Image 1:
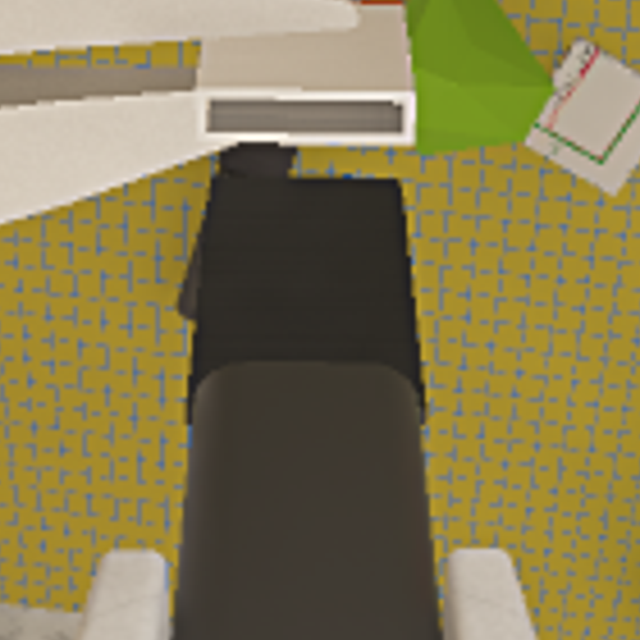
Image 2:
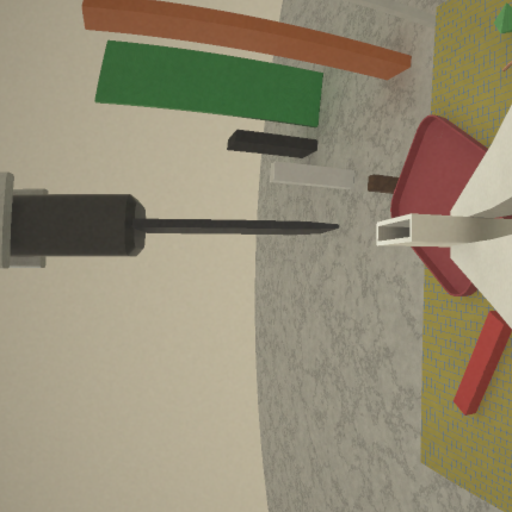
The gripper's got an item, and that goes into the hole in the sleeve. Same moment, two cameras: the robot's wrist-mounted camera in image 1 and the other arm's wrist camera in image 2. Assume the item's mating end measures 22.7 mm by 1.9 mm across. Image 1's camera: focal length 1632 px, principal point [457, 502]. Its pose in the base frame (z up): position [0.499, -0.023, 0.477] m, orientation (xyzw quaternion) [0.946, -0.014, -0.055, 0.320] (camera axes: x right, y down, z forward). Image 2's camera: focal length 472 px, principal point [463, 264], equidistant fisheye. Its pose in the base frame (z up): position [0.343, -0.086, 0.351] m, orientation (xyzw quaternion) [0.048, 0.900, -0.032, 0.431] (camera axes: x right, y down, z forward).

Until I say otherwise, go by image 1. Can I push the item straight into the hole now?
Yes. It's lined up and straight, so slide it straight in.
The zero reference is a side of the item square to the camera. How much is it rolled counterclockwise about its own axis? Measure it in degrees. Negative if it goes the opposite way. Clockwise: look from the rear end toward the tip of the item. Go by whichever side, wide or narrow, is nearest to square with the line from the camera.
0
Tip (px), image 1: [306, 180]
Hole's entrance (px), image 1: [305, 117]
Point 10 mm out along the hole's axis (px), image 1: [306, 150]
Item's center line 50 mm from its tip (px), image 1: [306, 414]
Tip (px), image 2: [329, 229]
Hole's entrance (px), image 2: [392, 231]
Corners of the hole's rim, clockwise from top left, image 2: [378, 226], [409, 218], [409, 236], [378, 241]
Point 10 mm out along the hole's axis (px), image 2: [358, 230]
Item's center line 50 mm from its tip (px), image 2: [141, 226]
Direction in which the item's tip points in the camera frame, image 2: [0.87, 0.00, 0.49]
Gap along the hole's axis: 18 mm
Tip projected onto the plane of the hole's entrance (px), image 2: [392, 231]
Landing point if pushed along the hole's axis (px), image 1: [305, 117]
